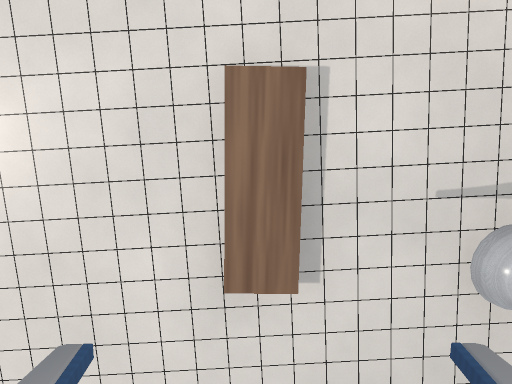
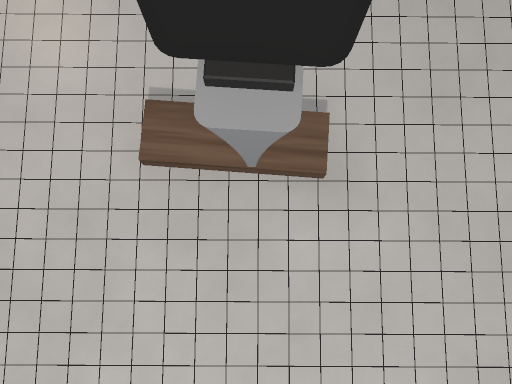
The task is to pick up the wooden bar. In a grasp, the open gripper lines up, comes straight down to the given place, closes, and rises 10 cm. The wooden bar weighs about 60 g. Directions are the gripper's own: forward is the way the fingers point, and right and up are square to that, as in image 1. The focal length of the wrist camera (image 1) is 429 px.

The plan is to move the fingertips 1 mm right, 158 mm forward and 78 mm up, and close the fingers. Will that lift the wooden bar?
Yes

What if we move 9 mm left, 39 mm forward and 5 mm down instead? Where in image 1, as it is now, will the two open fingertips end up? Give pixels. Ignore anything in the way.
(108, 298) and (369, 298)

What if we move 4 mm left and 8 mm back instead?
(62, 370) and (447, 369)
